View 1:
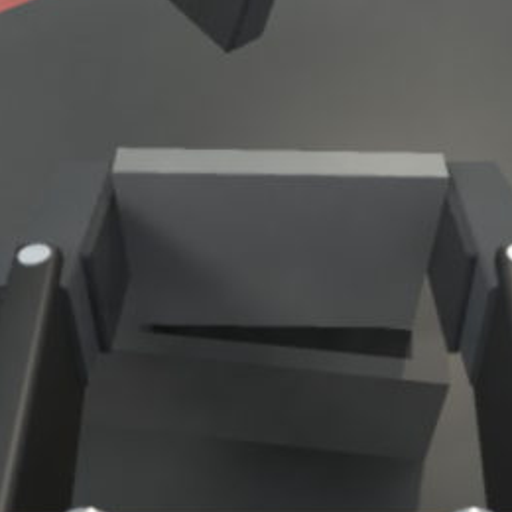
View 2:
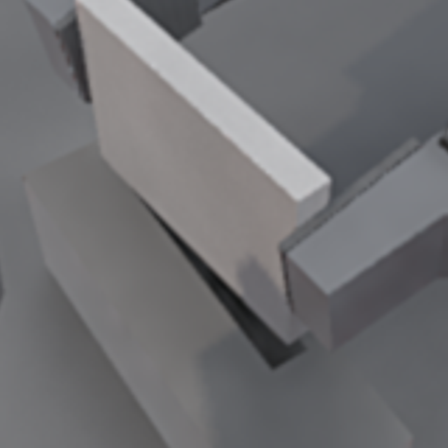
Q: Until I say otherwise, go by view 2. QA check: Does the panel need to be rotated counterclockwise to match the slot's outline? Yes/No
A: No
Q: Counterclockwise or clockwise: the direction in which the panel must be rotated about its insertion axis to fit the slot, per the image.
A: clockwise
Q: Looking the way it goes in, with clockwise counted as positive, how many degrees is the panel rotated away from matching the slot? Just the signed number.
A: -6
